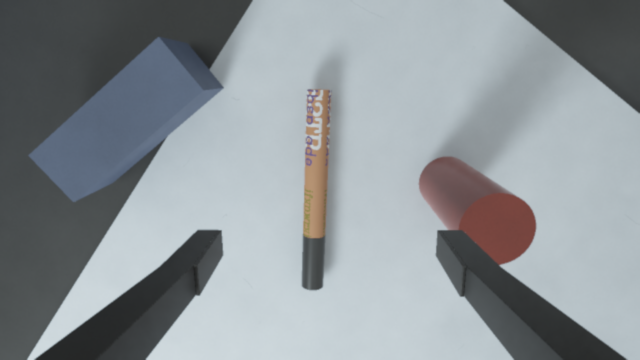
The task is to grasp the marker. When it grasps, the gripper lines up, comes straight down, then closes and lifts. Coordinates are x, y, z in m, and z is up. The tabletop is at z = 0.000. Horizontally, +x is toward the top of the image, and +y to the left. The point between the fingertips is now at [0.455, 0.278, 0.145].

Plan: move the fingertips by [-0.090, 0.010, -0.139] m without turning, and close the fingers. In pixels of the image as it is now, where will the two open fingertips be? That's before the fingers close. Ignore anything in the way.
[262, 281] and [366, 282]

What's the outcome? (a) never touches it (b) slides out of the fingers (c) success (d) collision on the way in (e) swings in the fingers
c

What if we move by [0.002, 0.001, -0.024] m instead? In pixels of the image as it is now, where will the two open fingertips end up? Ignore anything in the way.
[233, 214] and [418, 214]
